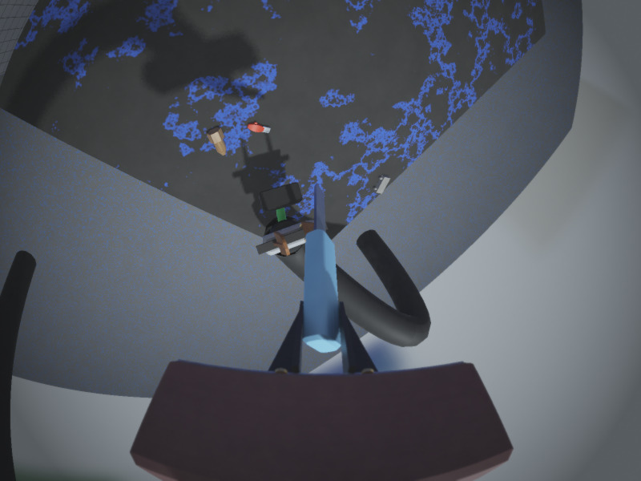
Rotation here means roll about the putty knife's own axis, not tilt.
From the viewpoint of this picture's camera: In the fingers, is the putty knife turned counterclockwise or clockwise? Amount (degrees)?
30° counterclockwise

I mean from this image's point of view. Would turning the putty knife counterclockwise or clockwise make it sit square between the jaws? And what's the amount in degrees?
30° clockwise
